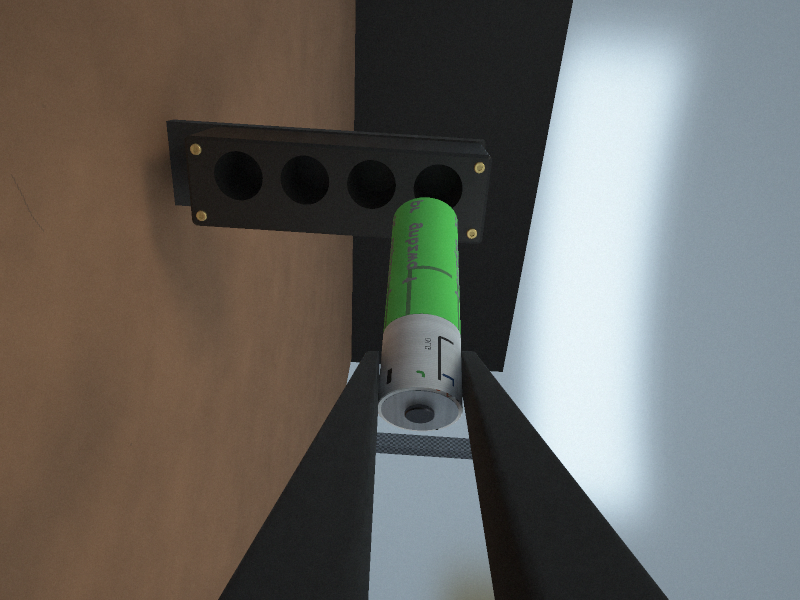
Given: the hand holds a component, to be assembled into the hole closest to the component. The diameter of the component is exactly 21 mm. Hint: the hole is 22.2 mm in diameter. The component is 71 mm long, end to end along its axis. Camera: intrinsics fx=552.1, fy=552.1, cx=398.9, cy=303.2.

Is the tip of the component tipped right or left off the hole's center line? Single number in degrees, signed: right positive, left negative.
1

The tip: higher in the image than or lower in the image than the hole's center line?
higher

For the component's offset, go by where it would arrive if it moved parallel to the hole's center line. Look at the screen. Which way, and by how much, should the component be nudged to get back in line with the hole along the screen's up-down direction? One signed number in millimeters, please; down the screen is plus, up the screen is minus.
+5.0 mm

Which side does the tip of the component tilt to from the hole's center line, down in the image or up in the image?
up

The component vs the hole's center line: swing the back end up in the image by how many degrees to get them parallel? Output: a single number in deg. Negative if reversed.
25
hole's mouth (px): (438, 189)
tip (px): (425, 222)
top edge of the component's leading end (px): (425, 196)
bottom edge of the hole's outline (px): (437, 213)
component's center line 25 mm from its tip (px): (423, 277)
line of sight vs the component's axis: 41 degrees
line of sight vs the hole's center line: 12 degrees

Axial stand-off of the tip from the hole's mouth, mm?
Can't tell exactly from nearly end-on: probably 58 to 85 mm. A side view would help.
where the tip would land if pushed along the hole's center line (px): (423, 177)
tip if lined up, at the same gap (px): (445, 237)
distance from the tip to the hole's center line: 8.5 mm
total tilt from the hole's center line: 25 degrees
